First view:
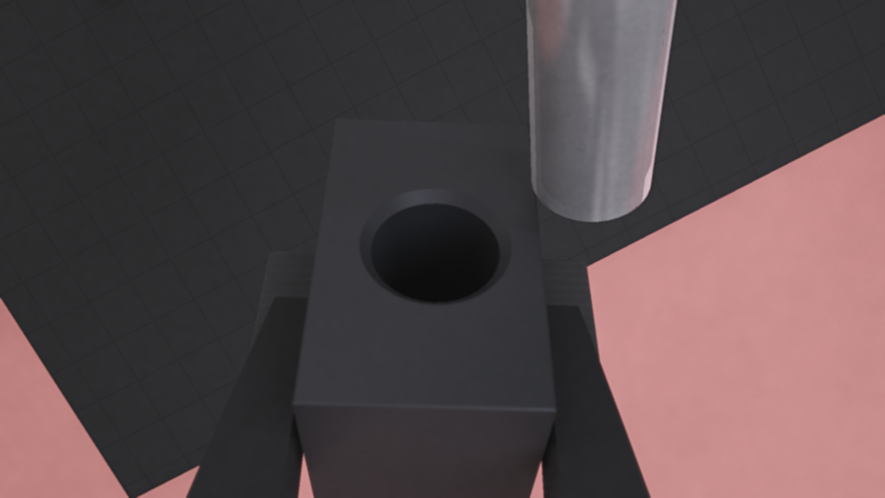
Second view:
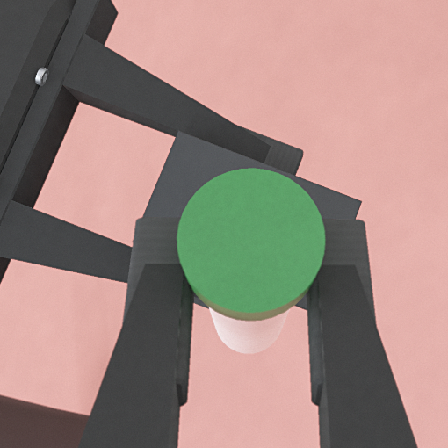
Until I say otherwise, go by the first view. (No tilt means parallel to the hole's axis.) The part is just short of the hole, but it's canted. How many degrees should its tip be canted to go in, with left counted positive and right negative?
+8°

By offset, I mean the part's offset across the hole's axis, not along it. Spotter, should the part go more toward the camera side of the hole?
Yes

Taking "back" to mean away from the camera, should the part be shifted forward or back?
forward

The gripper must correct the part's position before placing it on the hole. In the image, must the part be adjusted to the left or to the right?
To the left

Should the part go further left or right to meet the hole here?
left

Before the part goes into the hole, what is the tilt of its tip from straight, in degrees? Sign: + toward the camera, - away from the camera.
-3°

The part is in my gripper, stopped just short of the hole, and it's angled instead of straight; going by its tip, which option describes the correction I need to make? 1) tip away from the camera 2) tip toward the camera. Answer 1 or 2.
2
